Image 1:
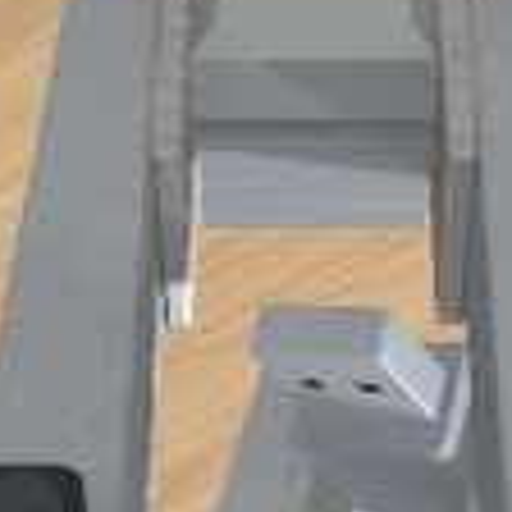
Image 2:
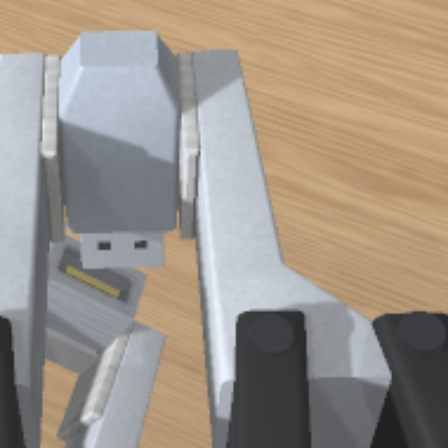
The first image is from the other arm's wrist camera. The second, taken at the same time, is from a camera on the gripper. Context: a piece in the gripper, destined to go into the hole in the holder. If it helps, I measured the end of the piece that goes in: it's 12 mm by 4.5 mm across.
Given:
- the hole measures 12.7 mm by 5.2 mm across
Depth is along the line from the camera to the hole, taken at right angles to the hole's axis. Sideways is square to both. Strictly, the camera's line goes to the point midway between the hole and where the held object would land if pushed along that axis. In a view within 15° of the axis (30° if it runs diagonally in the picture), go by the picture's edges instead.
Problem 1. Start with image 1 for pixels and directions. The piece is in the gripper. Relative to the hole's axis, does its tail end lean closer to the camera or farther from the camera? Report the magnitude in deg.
2 degrees closer
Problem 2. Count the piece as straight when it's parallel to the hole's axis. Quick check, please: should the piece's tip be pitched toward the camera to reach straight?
Yes
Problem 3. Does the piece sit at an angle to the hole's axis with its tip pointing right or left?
left
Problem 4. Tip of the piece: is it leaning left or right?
Left.
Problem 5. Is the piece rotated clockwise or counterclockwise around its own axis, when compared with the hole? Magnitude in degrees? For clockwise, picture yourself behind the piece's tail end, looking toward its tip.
15 degrees counterclockwise
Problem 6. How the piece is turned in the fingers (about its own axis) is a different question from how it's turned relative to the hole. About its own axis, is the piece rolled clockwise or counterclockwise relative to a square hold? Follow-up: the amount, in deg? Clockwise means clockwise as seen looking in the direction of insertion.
0 degrees
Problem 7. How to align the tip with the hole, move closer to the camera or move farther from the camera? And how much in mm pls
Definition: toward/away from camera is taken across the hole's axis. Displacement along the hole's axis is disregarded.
5.4 mm farther
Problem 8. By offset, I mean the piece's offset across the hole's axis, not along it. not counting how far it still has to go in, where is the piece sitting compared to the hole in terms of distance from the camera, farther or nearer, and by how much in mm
nearer, 5.4 mm
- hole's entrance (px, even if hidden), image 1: (314, 177)
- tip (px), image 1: (317, 329)
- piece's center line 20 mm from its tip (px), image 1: (415, 433)
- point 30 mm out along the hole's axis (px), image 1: (314, 358)
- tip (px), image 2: (122, 256)
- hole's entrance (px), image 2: (96, 274)
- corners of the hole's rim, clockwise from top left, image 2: (66, 245), (134, 279), (126, 304), (56, 269)
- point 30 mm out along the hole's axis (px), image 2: (178, 174)
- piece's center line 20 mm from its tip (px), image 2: (121, 167)
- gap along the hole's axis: 14.3 mm
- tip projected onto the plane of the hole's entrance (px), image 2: (85, 300)
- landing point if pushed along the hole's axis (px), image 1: (318, 239)
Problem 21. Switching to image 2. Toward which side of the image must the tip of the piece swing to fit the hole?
Left
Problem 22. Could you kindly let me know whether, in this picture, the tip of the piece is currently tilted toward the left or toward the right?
The tip is tilted toward the right.
